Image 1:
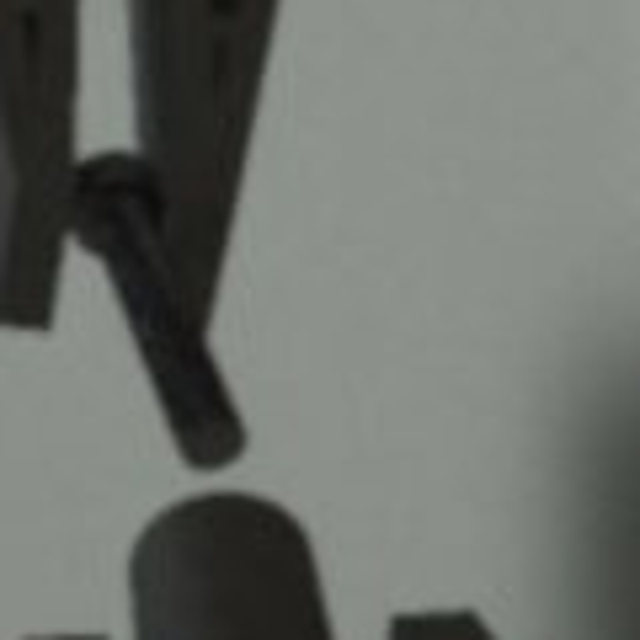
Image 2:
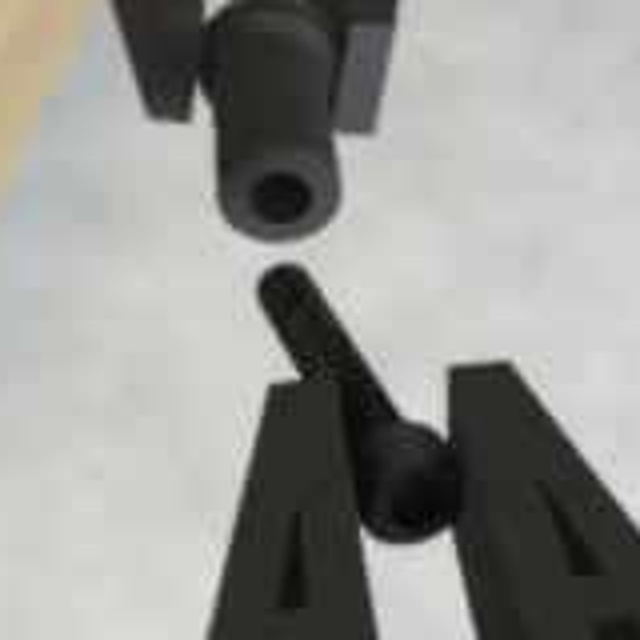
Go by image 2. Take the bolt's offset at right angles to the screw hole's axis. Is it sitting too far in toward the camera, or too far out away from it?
Too far in toward the camera
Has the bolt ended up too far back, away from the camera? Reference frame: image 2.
No
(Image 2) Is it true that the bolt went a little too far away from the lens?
No
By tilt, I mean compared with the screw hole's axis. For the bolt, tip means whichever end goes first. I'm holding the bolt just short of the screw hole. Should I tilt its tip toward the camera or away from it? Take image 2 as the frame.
Toward the camera.
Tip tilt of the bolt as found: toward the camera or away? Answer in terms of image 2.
As found, the tip is tilted 11° away from the camera.
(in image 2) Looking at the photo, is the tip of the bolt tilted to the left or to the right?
To the left.
